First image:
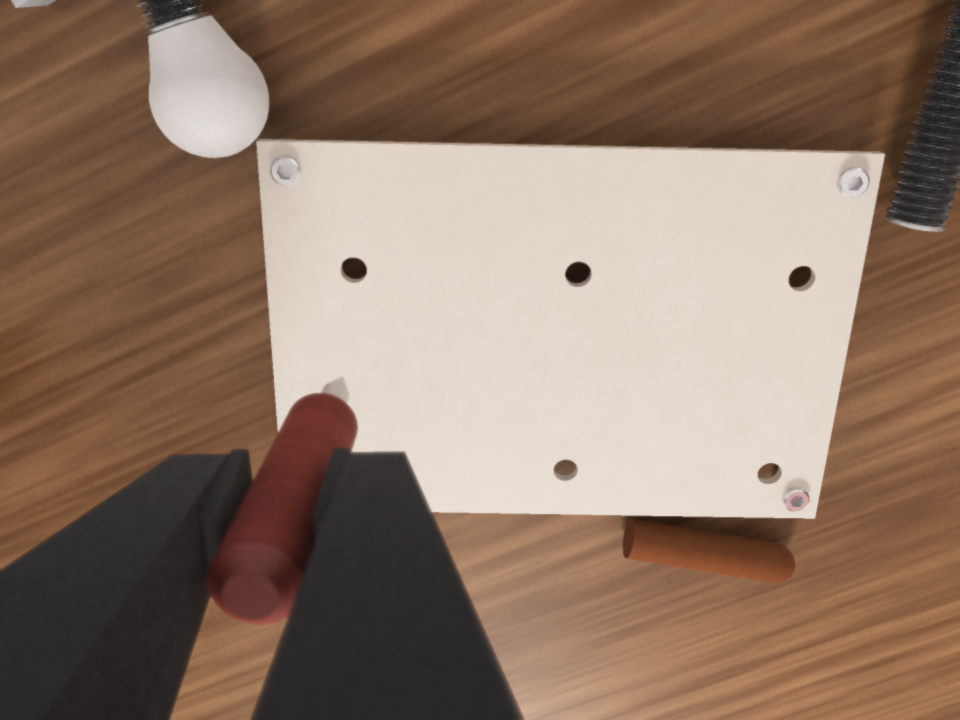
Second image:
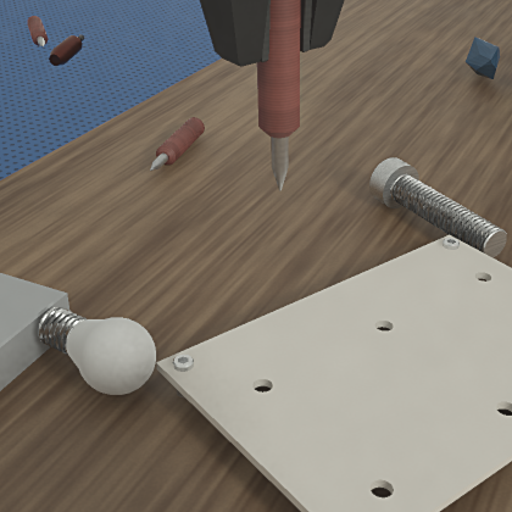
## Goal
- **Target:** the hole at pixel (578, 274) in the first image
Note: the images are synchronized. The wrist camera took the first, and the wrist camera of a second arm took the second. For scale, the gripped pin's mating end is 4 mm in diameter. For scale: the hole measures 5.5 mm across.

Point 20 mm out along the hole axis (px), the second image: (390, 269)

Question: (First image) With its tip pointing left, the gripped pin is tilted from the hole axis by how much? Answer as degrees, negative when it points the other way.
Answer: -1

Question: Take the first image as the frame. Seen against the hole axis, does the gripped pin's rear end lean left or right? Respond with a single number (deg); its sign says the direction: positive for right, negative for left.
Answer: -1

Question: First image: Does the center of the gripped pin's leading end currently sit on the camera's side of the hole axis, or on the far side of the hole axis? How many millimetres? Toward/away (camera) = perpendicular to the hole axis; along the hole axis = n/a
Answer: 2.4 mm to the camera's side
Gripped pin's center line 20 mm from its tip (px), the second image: (279, 108)
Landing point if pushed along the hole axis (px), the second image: (275, 375)

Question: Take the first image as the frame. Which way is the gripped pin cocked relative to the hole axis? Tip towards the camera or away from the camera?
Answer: Away
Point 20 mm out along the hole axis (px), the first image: (589, 307)

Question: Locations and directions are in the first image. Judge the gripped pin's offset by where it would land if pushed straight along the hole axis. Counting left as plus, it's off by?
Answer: 40.6 mm

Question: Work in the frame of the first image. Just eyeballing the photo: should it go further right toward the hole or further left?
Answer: It should go further right.
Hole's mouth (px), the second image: (384, 325)
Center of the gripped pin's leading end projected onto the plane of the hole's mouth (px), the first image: (379, 264)
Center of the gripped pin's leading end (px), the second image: (280, 190)
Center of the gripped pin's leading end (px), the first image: (342, 378)
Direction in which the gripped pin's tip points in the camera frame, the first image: [0.02, -0.36, 0.93]
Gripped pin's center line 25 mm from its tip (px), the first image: (309, 456)

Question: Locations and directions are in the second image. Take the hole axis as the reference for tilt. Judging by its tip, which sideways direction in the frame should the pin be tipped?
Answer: Left

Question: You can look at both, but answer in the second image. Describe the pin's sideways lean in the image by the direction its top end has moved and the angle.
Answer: Left, 2°

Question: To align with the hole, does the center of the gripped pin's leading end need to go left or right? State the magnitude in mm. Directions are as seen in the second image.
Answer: 30.1 mm right

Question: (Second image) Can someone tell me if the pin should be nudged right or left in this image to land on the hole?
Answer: It should be nudged right.
